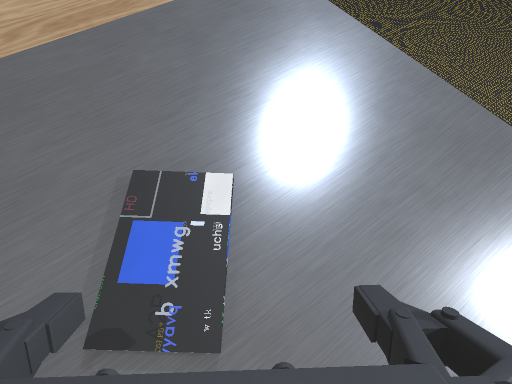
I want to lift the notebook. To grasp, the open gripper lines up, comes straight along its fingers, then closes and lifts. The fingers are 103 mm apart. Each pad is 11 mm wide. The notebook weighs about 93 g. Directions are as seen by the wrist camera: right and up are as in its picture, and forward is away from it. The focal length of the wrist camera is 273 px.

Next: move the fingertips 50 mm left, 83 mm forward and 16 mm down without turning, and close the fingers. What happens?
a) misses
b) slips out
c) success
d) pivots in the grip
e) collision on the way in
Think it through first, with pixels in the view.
Open fingertips: (86, 277) and (238, 274)
Their height above the table: 9 mm
Way in: clear.
The fingers overlap it by 8 mm from their tips.
Width at the pads: 82 mm
Once gripped, the pads press on it about 5° from head-on.
Weight: about 93 g
Center of mass: (171, 249)
The pads can hold that.
Answer: c

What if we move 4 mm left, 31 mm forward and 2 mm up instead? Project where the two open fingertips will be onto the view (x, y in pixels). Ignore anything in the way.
(116, 275) and (323, 270)

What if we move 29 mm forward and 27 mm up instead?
(121, 225) and (332, 222)

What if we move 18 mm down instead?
(84, 354) and (352, 345)

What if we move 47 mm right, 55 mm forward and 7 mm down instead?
(224, 278) and (398, 274)
